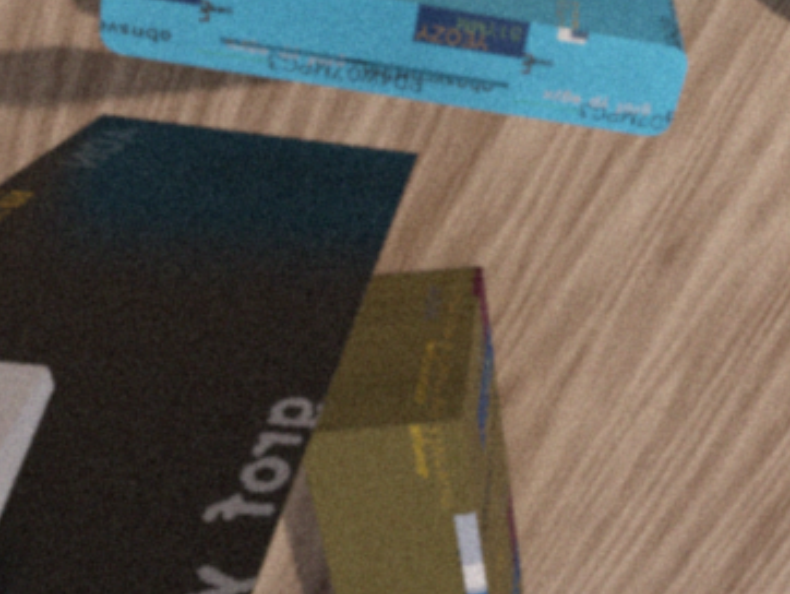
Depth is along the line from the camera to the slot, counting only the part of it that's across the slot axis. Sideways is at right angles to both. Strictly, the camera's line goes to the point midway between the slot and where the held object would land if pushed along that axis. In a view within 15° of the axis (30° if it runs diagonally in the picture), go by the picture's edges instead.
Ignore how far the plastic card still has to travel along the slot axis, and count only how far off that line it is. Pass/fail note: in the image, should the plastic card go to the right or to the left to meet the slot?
To the right
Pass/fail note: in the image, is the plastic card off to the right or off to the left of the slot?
Off to the left
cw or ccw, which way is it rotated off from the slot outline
ccw
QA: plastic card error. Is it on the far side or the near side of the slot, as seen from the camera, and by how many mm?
Far side, 11 mm
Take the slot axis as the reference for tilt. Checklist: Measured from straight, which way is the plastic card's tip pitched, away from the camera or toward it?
The tip is pitched 15° away from the camera.
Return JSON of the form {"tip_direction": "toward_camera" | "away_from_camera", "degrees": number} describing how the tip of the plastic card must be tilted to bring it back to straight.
{"tip_direction": "toward_camera", "degrees": 15}
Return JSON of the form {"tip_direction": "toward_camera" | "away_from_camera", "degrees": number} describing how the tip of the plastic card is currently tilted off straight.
{"tip_direction": "away_from_camera", "degrees": 15}
